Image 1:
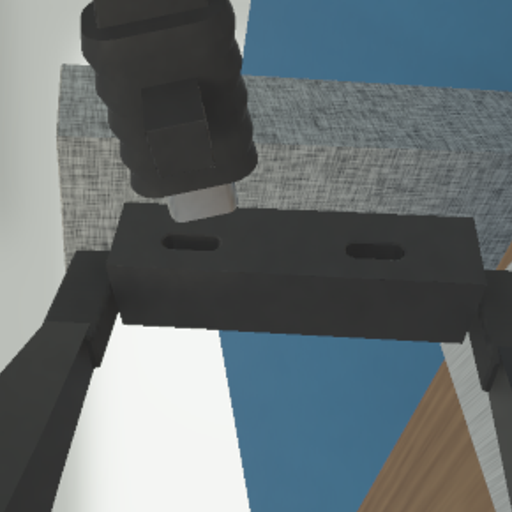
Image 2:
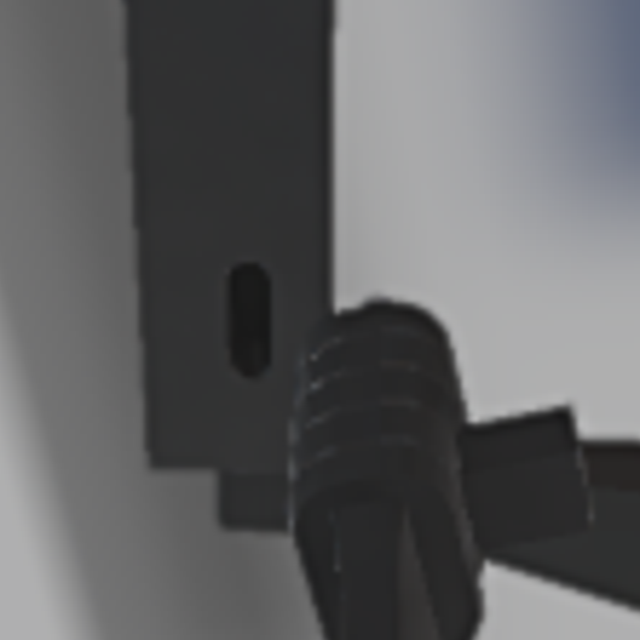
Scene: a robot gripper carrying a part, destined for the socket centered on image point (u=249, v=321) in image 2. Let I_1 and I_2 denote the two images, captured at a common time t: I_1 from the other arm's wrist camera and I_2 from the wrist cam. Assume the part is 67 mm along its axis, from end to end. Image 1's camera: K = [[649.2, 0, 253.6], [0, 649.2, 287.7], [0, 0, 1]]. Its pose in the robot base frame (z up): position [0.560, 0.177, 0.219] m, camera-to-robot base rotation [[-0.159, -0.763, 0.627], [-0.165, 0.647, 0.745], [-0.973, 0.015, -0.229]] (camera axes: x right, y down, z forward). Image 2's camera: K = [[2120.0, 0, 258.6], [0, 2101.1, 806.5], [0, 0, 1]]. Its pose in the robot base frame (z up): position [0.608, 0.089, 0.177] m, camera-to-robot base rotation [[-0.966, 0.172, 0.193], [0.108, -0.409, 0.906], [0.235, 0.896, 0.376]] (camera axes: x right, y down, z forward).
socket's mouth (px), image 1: (191, 241)
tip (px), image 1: (205, 210)
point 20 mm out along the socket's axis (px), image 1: (178, 142)
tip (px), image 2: (387, 350)
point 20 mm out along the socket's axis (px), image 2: (229, 428)
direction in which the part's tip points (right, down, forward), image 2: [0.05, -0.65, 0.75]
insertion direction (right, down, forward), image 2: [0.06, -0.56, 0.82]
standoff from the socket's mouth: 0.0177 m
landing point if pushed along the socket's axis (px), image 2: (391, 261)
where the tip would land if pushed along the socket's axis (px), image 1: (213, 294)
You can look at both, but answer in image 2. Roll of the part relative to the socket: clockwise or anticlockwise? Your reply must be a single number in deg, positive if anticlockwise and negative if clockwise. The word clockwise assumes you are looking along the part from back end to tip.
+14
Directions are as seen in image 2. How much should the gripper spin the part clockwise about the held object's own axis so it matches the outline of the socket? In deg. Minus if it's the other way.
+14
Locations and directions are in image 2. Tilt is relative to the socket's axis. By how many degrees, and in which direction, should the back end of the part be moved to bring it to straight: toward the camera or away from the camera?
6°, toward the camera
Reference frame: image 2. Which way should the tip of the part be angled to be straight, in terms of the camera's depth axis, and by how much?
Away from the camera, 6°
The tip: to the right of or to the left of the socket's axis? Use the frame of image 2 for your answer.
right
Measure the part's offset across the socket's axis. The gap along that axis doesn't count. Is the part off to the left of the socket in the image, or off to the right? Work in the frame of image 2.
It's off to the right.
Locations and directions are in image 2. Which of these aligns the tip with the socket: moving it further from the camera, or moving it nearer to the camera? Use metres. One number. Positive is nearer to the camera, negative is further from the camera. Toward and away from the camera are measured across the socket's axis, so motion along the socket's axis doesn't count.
-0.0061
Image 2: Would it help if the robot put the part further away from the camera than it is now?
Yes
